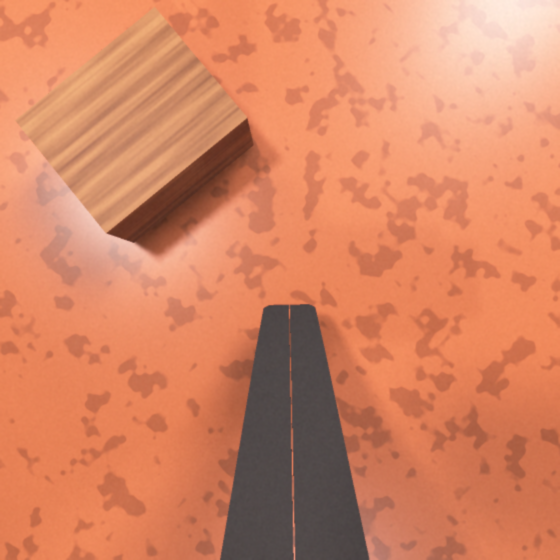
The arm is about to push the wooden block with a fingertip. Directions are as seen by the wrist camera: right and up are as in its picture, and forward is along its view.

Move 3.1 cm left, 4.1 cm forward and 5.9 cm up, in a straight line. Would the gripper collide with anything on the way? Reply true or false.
true
